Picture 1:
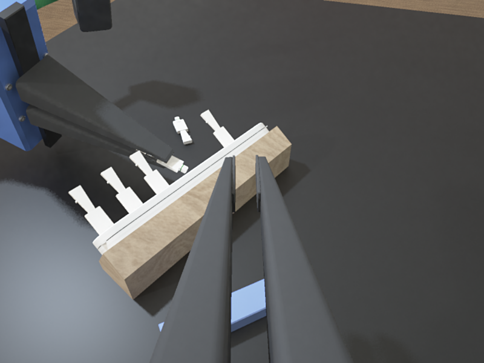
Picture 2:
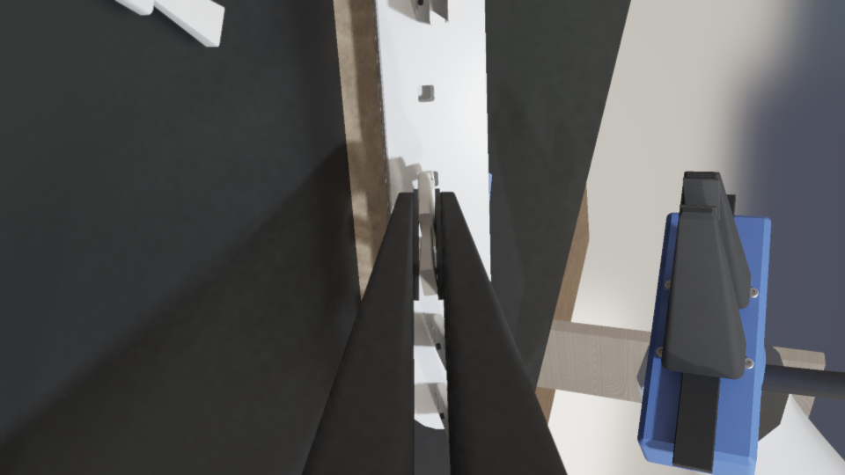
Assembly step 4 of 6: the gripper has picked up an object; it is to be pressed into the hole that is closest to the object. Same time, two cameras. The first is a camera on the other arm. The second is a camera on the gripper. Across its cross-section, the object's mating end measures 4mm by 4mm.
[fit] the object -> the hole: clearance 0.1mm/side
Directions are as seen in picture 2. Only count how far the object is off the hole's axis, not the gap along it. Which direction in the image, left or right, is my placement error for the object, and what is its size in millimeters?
Left, 2.1 mm

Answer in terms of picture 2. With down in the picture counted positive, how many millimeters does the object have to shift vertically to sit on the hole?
1.8 mm

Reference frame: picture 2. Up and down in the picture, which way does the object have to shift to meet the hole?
Down

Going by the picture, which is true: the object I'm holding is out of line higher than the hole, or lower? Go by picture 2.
higher

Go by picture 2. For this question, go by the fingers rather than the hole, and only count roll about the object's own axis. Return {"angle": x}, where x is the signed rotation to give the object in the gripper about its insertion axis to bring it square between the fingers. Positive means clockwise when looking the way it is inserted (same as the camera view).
{"angle": 8}

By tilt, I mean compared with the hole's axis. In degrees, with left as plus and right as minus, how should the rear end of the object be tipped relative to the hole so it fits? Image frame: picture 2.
-10°

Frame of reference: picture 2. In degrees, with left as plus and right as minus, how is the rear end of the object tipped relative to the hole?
+10°

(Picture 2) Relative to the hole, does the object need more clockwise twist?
Yes.

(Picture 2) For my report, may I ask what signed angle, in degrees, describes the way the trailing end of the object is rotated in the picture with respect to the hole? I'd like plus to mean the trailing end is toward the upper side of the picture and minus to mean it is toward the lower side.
-21°

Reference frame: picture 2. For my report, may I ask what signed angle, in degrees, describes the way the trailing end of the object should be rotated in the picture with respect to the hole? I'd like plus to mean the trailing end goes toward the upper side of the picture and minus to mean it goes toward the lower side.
+21°
